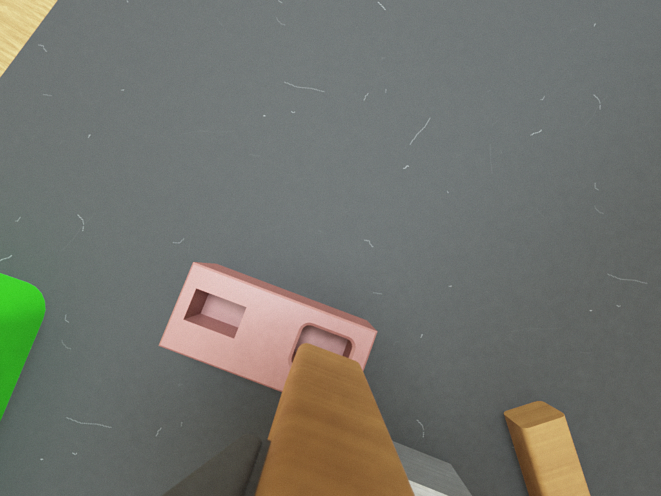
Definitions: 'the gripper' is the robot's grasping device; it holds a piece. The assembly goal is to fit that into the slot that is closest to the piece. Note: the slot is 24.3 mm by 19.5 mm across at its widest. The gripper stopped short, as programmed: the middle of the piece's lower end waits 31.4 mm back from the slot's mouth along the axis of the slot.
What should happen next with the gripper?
It's lined up and straight, so slide it straight in.
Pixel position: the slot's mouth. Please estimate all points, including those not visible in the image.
(321, 353)
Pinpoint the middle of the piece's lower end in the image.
(323, 378)
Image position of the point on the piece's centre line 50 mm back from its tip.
(325, 474)
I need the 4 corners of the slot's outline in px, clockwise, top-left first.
(304, 323), (354, 342), (339, 384), (288, 365)
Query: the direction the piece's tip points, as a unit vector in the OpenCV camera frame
[-0.03, 0.07, 1.00]
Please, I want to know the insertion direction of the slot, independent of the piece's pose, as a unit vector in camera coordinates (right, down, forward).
[-0.03, 0.08, 1.00]
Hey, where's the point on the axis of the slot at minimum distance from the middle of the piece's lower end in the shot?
(322, 377)
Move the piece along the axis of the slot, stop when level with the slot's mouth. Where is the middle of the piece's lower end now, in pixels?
(322, 353)
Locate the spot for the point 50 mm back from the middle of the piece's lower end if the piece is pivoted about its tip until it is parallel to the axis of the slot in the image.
(325, 472)
